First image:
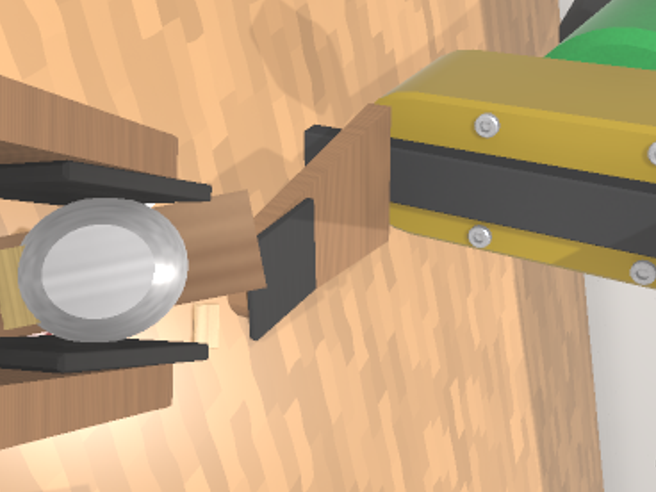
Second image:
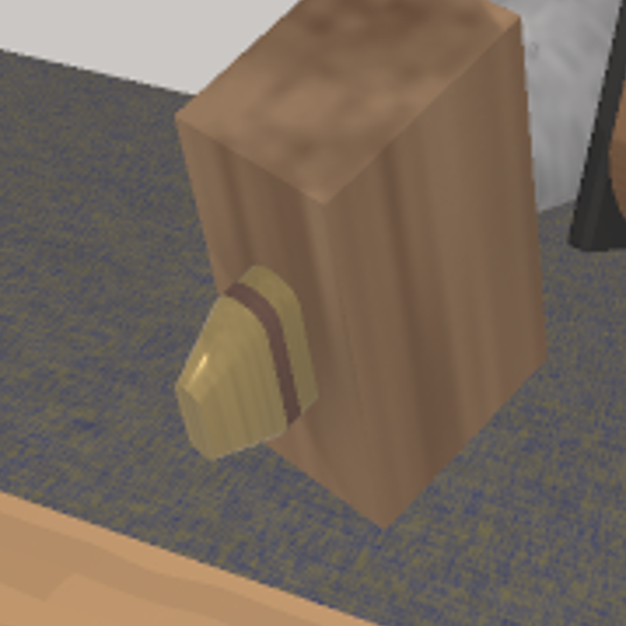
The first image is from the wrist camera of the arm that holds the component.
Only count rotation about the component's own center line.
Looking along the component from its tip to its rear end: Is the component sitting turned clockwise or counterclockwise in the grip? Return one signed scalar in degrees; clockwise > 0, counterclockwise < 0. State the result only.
+13
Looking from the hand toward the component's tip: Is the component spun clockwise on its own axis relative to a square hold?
no
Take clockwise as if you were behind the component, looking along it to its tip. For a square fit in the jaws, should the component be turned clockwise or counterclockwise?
clockwise
